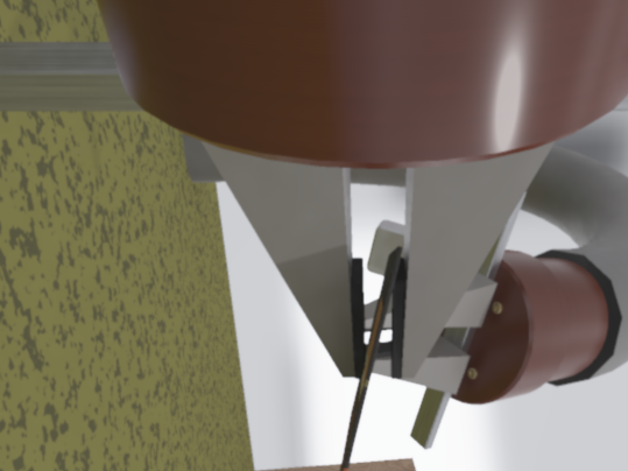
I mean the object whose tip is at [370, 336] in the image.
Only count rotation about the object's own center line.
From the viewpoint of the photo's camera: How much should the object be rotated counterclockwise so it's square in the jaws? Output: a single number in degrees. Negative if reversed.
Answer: 14

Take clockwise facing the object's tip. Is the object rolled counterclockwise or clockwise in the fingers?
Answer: Counterclockwise
